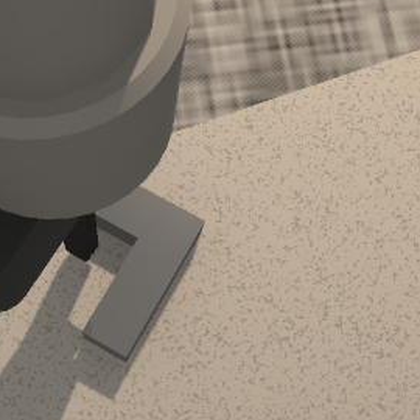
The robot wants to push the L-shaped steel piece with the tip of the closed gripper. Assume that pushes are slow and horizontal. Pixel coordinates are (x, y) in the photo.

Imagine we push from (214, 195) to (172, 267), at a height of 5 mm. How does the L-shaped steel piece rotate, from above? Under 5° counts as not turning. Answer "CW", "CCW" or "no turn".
CW
